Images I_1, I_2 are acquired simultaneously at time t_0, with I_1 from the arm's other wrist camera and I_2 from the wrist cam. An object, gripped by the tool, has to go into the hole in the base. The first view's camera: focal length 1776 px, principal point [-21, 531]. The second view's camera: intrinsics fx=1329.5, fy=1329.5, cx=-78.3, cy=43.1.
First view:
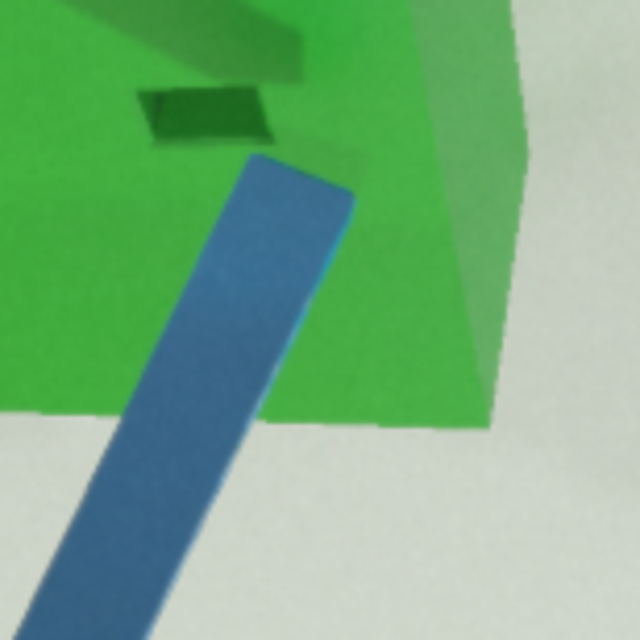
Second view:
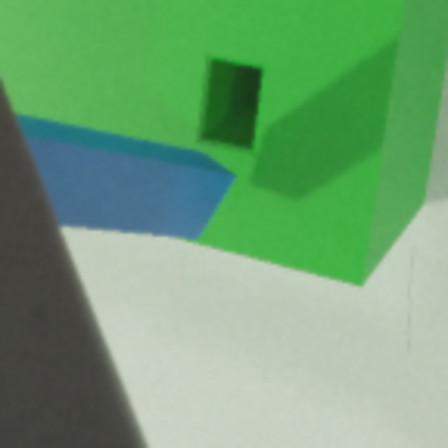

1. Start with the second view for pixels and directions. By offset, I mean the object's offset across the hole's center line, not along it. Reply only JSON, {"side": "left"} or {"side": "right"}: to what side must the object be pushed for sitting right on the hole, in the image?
{"side": "right"}
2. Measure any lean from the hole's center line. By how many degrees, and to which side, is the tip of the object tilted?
8° to the right
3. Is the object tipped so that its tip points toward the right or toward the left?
Its tip points toward the right.
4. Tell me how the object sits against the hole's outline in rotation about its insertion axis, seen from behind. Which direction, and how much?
Clockwise, 19 degrees
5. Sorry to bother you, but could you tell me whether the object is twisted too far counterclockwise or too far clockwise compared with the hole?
Clockwise
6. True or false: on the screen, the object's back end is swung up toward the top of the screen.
True
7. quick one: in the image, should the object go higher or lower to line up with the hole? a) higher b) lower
a
